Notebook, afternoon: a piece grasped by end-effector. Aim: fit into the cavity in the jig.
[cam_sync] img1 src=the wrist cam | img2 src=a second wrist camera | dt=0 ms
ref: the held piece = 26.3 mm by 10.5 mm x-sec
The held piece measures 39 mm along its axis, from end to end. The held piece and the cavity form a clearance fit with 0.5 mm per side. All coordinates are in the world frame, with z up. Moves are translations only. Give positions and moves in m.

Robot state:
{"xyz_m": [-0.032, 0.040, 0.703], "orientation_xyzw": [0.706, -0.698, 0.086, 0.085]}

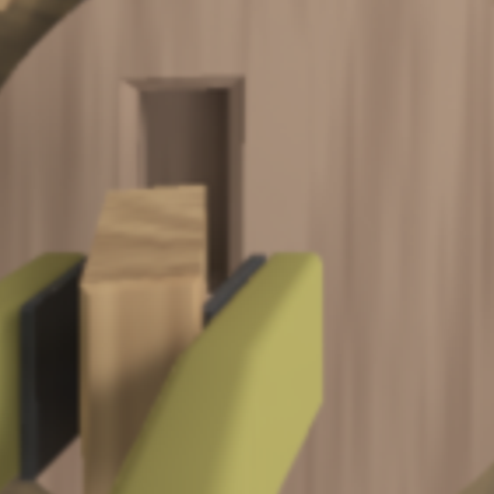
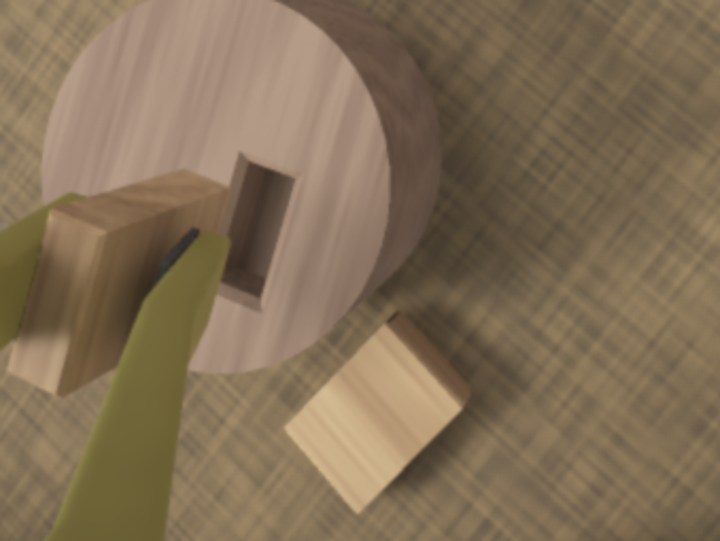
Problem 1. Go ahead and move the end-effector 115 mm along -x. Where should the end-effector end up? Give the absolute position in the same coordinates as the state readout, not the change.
[-0.147, 0.040, 0.703]
